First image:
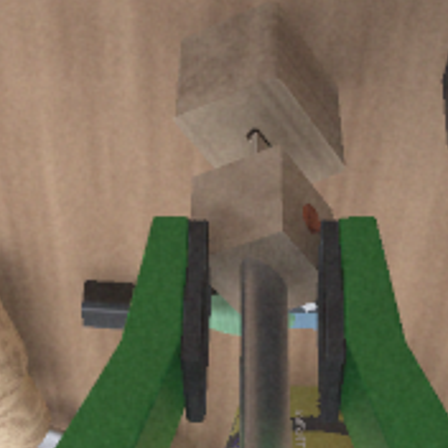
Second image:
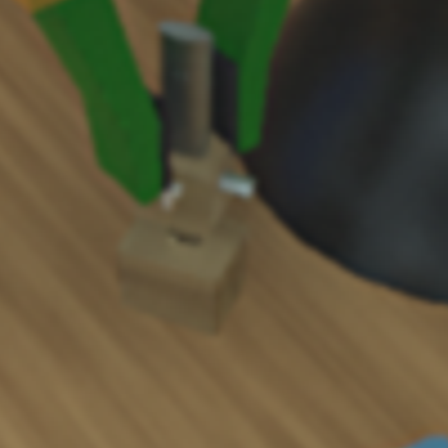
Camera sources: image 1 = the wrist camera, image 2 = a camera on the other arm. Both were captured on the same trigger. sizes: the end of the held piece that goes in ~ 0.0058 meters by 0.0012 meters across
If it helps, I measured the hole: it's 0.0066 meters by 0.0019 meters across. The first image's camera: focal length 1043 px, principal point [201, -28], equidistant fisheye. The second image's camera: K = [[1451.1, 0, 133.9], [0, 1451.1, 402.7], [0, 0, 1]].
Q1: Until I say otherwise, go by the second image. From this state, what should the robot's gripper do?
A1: It's lined up and straight, so guide it straight in.
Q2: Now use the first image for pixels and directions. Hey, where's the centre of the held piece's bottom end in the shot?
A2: [263, 145]
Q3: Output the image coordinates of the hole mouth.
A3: [261, 145]
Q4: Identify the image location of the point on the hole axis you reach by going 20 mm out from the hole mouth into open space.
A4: [263, 268]
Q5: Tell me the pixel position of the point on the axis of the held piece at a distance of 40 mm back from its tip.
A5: [265, 417]
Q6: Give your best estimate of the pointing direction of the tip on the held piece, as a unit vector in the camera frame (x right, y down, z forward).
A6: [0.03, -0.61, 0.79]
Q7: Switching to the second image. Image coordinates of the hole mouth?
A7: [183, 237]
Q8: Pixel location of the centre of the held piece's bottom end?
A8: [183, 236]
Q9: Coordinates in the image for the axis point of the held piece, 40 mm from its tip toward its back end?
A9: [184, 62]
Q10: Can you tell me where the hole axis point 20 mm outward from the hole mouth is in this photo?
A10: [183, 156]
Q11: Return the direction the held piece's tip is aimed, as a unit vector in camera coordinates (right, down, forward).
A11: [0.02, 0.61, 0.79]
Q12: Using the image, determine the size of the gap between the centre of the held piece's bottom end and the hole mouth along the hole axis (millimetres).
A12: 0.2 mm
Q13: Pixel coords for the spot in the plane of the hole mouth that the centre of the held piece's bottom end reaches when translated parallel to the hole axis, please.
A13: [183, 237]
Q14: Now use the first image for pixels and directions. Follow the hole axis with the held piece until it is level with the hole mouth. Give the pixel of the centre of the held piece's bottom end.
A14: [263, 144]
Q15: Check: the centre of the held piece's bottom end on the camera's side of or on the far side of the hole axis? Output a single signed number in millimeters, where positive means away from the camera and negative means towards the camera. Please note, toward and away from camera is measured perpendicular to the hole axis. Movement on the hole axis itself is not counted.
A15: -0.1
